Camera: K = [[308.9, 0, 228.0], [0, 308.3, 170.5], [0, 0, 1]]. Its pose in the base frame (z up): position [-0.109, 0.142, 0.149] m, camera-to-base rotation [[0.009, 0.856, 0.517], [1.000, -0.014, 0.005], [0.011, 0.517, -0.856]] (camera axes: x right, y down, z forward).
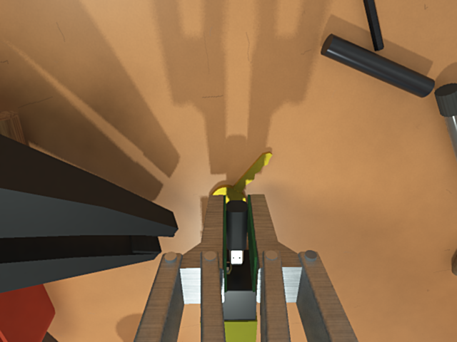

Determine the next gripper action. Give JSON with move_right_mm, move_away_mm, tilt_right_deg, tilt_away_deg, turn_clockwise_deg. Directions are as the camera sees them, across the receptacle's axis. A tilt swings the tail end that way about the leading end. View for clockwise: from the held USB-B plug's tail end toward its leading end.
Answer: {"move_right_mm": -7.6, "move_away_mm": 1.2, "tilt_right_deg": 0, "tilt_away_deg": 0, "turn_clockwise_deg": 0}

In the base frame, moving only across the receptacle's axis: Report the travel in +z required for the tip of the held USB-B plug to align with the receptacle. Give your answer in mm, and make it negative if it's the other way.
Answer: -1.3

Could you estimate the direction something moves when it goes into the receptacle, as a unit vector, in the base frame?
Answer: [1.00, 0.00, 0.00]

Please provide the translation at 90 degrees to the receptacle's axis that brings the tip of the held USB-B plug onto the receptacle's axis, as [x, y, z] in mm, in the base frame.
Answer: [0.0, -7.6, -1.3]

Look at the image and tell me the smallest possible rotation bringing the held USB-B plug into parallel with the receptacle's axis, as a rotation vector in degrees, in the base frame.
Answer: [0, 0, 0]

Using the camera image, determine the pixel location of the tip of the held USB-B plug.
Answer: (236, 260)

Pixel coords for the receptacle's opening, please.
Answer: (223, 267)

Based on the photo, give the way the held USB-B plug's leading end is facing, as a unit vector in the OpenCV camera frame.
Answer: [0.01, 0.86, 0.52]

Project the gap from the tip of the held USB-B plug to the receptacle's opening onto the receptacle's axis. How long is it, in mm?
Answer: 7.8 mm
